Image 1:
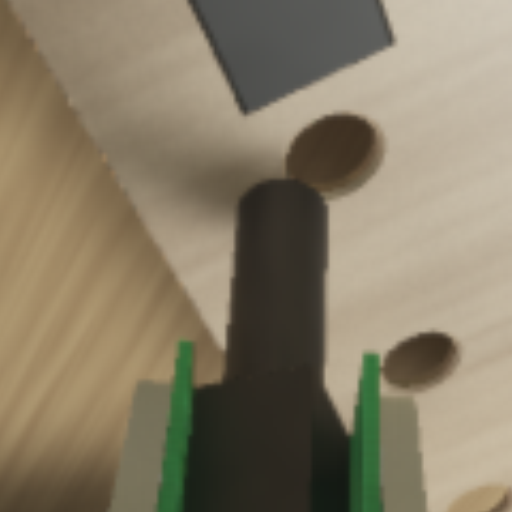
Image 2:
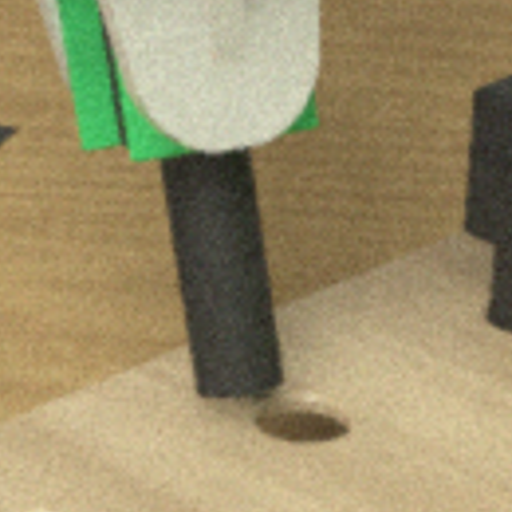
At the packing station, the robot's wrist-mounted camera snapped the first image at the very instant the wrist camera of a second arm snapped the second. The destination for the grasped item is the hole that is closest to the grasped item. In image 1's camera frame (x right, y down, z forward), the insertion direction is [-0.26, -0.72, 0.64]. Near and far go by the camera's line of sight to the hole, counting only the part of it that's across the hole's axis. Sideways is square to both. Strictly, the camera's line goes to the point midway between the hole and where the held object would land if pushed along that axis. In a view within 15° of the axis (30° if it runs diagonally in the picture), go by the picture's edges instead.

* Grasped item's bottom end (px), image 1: [282, 212]
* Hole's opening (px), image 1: [334, 157]
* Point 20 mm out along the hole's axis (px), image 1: [400, 292]
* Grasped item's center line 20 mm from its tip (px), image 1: [274, 364]
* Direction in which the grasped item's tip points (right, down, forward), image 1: [0.05, -0.78, 0.63]
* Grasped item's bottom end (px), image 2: [240, 387]
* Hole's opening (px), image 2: [303, 417]
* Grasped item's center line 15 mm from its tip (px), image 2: [218, 243]
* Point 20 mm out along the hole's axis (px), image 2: [310, 238]
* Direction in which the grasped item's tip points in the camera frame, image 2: [0.13, 0.94, 0.33]
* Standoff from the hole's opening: 1.6 mm
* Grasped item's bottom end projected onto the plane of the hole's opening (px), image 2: [240, 400]
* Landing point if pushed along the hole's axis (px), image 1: [278, 202]
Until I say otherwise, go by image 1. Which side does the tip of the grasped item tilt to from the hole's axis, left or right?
Right
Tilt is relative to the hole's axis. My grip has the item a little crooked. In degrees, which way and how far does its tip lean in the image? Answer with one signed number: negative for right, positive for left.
-18°
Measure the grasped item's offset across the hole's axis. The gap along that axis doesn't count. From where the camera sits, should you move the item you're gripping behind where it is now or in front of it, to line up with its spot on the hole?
In front
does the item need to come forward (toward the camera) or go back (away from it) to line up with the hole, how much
forward, 2.3 mm
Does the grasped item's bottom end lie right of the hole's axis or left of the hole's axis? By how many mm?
7.0 mm left
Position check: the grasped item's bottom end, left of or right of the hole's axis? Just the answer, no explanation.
Left
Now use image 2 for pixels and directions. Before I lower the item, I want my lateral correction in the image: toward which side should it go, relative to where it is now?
The right.
